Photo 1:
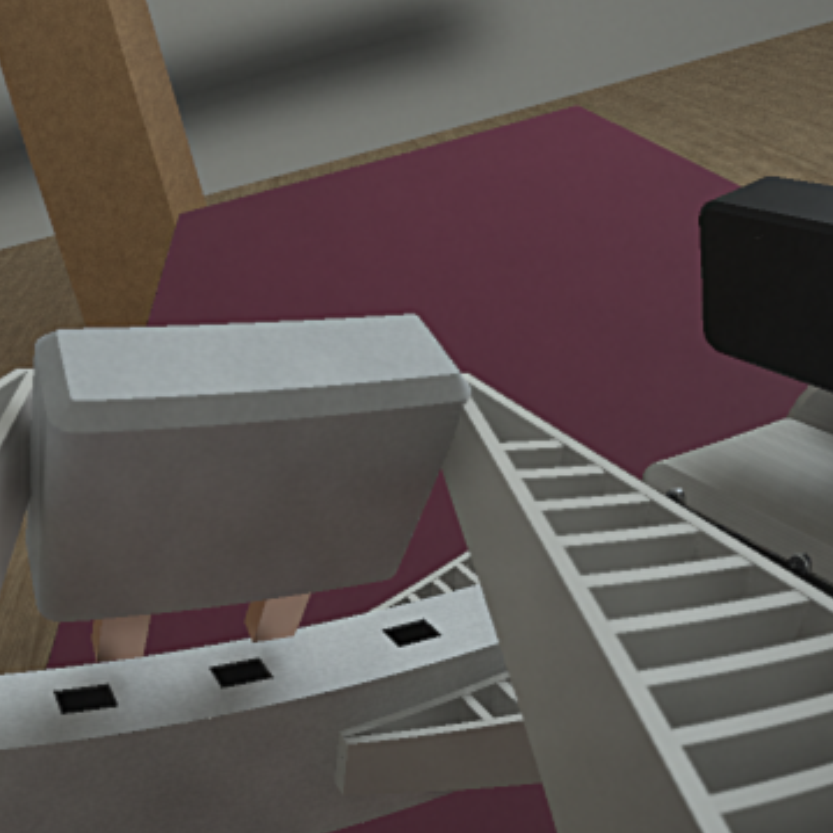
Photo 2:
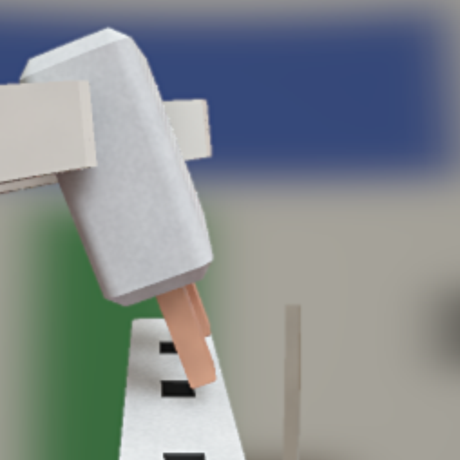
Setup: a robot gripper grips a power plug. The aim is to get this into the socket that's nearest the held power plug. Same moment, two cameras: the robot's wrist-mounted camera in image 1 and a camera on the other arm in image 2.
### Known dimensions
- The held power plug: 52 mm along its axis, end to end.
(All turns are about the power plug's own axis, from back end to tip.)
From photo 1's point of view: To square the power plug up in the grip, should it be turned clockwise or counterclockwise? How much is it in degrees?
16.7° clockwise
